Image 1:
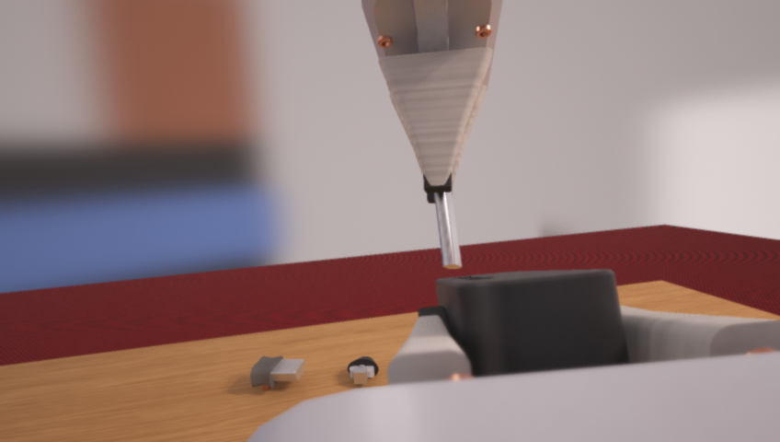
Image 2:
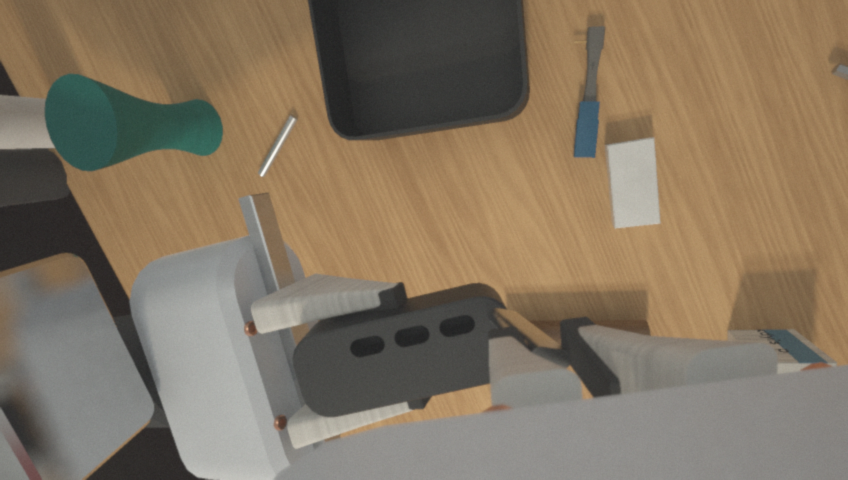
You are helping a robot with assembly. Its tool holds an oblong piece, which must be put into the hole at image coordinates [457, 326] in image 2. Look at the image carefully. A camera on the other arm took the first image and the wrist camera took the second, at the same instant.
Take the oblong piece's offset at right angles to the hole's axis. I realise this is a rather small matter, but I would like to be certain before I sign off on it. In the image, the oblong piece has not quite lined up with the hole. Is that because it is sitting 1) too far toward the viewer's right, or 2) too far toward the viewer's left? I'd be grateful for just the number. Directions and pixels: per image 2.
1
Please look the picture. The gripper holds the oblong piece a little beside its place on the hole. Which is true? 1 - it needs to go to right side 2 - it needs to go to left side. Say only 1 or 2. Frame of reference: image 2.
2
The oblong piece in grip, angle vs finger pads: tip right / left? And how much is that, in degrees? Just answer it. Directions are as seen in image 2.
left, 7°
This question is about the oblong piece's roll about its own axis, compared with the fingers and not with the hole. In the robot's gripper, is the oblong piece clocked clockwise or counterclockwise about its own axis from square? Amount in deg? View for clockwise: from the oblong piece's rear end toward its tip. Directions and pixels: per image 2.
clockwise, 19°
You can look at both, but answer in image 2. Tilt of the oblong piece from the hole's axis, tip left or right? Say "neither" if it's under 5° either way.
left
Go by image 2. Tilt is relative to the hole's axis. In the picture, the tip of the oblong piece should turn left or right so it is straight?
right
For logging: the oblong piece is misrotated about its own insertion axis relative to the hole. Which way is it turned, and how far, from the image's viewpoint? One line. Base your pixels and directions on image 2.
clockwise 25 degrees
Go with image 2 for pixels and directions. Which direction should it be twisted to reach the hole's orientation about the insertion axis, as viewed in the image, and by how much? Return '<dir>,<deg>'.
counterclockwise,25
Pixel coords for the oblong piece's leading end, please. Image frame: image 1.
[452, 266]
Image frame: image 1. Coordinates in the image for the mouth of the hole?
[462, 277]
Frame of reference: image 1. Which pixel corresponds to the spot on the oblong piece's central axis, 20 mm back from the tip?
[444, 208]
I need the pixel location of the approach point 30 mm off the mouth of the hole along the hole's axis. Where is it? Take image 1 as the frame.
[449, 175]
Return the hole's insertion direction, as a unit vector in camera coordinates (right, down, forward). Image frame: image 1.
[0.09, 0.99, -0.14]
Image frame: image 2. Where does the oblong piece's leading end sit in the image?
[503, 316]
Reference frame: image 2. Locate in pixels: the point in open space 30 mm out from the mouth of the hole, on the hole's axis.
[462, 370]
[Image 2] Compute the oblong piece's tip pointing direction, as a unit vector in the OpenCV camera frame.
[-0.13, -0.10, 0.99]
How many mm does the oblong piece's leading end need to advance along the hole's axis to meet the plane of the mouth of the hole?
3.4 mm
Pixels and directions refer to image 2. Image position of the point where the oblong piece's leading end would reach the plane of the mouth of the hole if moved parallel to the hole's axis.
[502, 313]
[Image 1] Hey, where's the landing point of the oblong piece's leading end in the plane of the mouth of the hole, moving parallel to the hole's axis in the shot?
[453, 277]
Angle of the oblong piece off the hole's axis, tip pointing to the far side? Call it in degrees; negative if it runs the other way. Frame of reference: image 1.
-10
